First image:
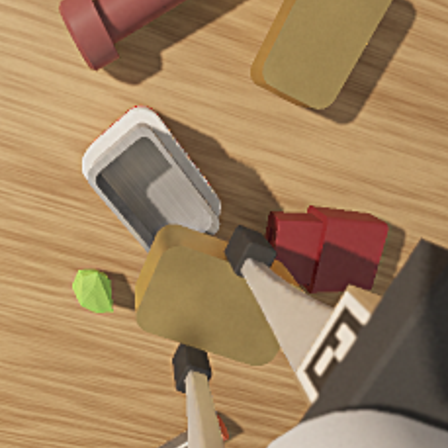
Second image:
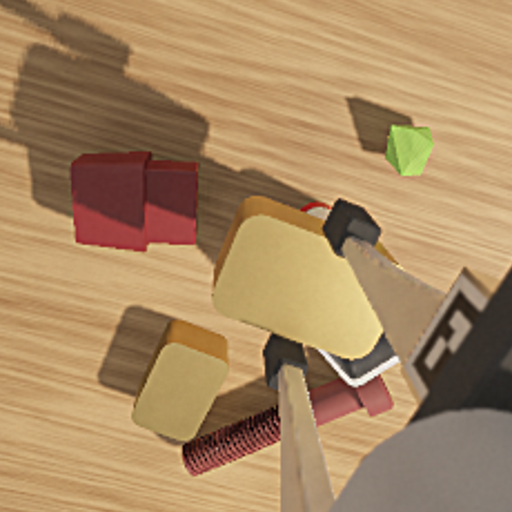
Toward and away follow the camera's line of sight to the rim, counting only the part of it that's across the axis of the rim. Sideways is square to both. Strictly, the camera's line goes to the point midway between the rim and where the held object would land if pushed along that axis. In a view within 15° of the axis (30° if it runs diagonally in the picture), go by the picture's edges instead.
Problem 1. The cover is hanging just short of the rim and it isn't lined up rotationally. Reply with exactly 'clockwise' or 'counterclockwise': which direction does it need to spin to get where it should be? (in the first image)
clockwise
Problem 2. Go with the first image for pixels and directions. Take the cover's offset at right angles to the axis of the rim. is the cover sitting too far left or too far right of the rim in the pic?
too far right
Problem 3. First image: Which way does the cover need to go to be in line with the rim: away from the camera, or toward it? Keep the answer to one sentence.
It needs to go toward the camera.
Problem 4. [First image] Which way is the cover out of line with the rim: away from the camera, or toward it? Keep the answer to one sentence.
It is out of line away from the camera.
